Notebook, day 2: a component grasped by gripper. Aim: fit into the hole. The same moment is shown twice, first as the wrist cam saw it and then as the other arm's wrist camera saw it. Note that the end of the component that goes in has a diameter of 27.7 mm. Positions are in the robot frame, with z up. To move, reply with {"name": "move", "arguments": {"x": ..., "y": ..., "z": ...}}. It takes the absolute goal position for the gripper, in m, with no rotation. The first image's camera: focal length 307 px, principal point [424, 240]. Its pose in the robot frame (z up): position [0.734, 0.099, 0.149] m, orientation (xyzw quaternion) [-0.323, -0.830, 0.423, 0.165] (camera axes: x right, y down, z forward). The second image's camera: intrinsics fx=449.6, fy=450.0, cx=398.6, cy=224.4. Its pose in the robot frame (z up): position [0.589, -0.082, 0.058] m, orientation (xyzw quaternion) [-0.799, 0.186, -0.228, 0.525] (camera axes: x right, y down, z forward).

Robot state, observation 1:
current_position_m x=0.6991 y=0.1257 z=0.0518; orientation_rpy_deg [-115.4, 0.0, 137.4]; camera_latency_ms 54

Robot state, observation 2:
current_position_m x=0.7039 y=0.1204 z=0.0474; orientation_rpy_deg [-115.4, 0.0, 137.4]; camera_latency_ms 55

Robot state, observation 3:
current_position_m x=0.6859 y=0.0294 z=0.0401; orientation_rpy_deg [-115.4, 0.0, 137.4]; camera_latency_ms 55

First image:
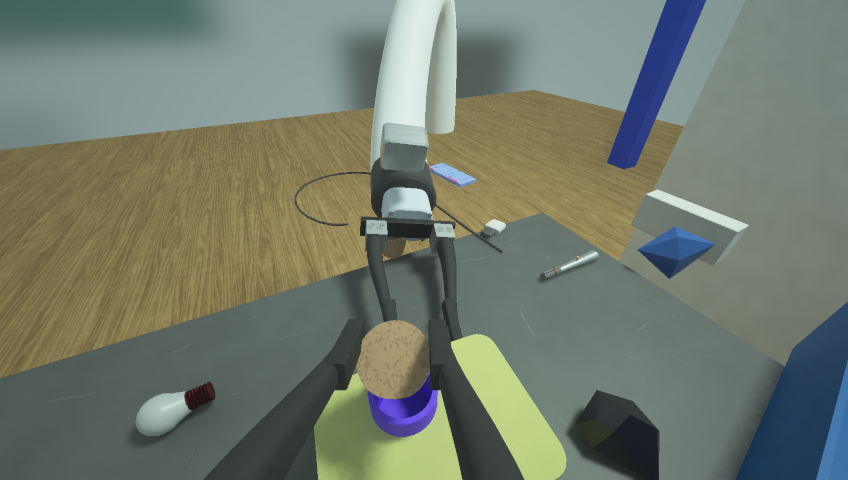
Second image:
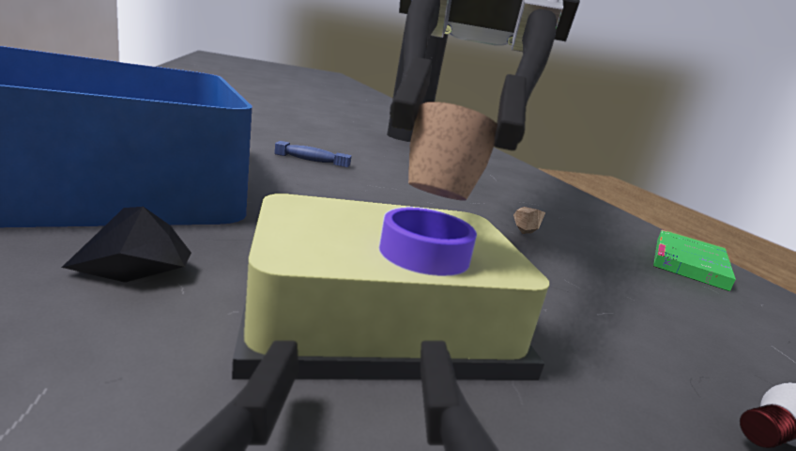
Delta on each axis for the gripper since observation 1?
x=-0.0132 y=-0.0963 z=-0.0117

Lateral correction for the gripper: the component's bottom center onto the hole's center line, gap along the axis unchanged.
{"name": "move", "arguments": {"x": 0.6874, "y": 0.0312, "z": 0.0401}}

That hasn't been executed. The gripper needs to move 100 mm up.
{"name": "move", "arguments": {"x": 0.6859, "y": 0.0294, "z": 0.1401}}
